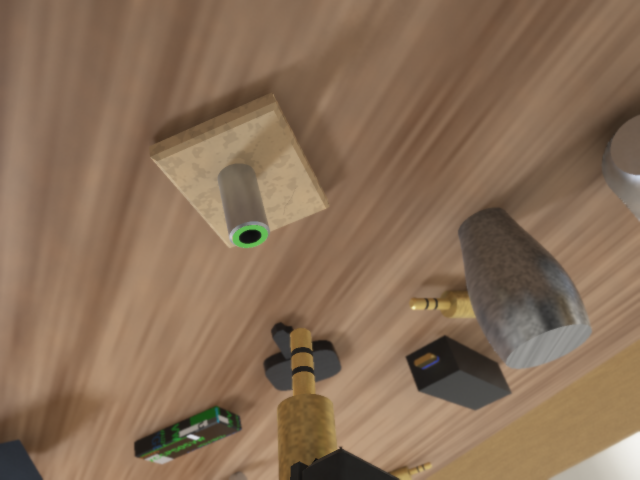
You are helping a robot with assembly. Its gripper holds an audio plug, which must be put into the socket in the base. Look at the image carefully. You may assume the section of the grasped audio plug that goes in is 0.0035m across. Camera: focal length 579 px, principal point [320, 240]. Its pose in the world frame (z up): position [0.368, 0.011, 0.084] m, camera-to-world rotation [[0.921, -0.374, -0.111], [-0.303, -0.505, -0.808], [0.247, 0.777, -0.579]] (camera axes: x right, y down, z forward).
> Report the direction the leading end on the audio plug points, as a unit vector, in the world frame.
[0.12, -0.18, -0.98]
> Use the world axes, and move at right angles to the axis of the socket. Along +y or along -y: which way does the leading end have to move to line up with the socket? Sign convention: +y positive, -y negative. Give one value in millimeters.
5.1
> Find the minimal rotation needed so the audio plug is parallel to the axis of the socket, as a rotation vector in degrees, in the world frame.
[11, 7, 0]
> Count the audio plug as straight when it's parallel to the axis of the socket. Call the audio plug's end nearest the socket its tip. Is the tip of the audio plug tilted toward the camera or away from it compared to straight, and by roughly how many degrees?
Away from the camera, 9°
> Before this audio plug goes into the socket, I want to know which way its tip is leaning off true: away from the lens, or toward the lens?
Away from the lens
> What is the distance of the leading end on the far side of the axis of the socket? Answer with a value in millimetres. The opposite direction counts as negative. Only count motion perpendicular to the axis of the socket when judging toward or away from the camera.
4.2
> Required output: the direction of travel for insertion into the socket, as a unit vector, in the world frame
[0.00, 0.00, -1.00]
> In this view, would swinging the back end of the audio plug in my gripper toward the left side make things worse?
Yes
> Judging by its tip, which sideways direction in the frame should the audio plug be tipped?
Left
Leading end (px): [300, 332]
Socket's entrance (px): [250, 236]
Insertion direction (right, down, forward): [-0.25, -0.78, 0.58]
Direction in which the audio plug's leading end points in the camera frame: [-0.08, -0.71, 0.70]
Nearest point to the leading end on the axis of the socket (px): [270, 327]
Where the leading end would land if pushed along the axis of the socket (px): [277, 243]
